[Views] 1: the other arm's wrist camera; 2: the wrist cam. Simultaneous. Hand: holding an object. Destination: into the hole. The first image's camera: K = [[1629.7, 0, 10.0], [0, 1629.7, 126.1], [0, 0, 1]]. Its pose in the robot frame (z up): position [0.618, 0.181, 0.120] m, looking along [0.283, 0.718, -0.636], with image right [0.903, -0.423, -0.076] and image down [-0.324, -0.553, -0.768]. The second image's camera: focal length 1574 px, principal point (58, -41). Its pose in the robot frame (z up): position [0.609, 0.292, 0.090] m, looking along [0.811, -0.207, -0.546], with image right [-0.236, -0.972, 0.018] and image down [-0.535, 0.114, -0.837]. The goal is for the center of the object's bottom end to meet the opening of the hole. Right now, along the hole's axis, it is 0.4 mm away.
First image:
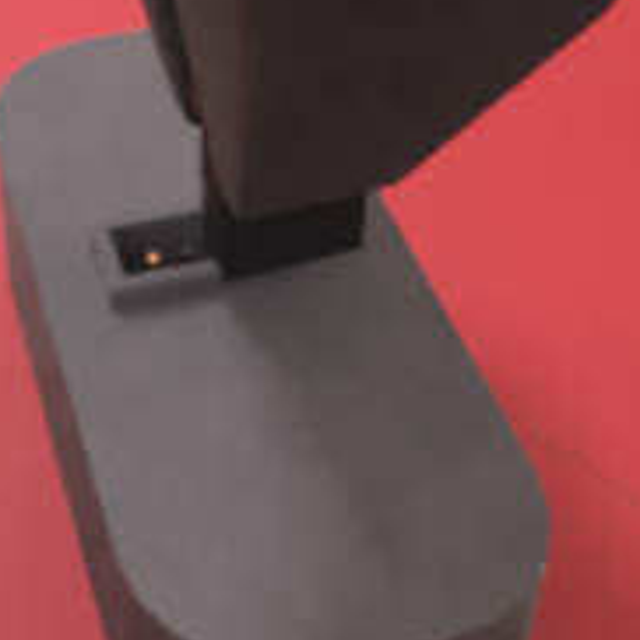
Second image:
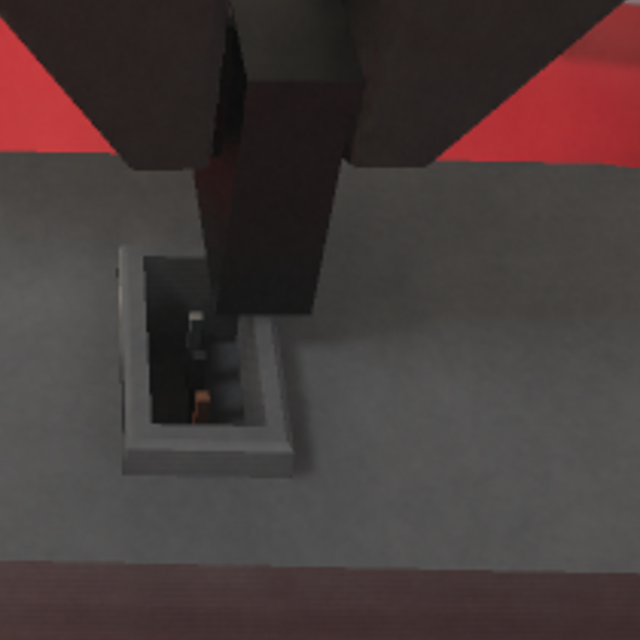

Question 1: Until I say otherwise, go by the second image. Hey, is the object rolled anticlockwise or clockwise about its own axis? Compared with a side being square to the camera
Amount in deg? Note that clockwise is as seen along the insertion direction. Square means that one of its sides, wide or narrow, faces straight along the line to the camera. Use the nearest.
anticlockwise, 14 deg
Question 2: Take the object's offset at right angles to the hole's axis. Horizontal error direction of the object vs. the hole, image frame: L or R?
R
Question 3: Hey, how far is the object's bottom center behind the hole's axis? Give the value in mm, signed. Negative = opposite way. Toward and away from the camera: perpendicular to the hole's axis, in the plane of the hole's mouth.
+7.6
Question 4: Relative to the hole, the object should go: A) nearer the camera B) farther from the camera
A
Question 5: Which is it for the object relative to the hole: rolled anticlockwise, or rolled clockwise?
anticlockwise
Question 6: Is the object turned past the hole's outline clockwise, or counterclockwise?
counterclockwise
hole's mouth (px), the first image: (187, 238)
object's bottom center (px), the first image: (282, 245)
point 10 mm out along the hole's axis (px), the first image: (187, 148)
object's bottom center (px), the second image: (248, 243)
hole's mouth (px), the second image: (201, 336)
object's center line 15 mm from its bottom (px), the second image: (279, 45)
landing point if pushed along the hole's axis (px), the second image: (248, 247)
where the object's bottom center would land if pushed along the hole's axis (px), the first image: (282, 248)
